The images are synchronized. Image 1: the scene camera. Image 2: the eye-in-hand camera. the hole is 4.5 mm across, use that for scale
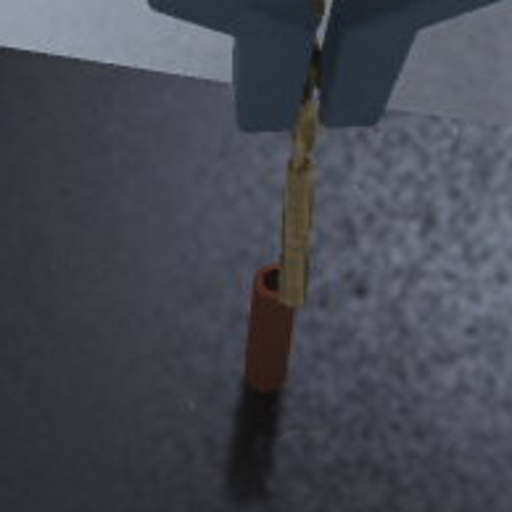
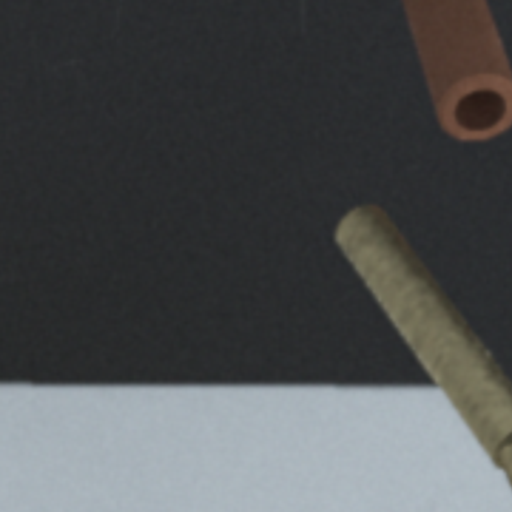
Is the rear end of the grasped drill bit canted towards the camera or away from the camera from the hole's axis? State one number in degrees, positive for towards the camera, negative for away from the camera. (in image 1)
-16

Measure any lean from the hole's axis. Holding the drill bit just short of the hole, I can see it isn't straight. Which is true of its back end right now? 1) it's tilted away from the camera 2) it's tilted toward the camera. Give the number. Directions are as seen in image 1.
1

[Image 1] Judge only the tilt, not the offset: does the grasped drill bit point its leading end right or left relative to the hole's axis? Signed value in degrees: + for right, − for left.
3

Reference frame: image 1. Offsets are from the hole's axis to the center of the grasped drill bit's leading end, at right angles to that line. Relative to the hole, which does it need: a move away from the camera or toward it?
away

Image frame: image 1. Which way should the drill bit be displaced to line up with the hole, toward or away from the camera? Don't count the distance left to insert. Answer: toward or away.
away

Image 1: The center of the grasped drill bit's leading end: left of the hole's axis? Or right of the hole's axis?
Right

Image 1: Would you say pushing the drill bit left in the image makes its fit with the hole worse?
No

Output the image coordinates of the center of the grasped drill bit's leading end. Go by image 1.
(291, 300)

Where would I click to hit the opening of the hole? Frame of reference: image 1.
(276, 280)

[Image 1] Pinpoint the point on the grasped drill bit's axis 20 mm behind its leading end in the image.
(298, 194)

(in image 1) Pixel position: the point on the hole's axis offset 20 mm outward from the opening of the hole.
(285, 203)

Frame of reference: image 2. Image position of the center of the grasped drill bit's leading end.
(359, 224)

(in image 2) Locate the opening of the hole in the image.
(480, 110)

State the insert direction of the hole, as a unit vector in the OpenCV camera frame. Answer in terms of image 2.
[-0.25, -0.61, 0.75]

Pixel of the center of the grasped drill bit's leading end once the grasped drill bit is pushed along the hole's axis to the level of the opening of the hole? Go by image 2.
(338, 134)

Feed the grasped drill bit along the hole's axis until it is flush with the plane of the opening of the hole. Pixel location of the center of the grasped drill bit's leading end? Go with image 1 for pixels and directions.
(286, 342)

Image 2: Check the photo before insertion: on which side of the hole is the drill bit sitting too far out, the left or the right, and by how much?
The left, 12.0 mm

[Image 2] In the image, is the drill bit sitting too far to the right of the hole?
No
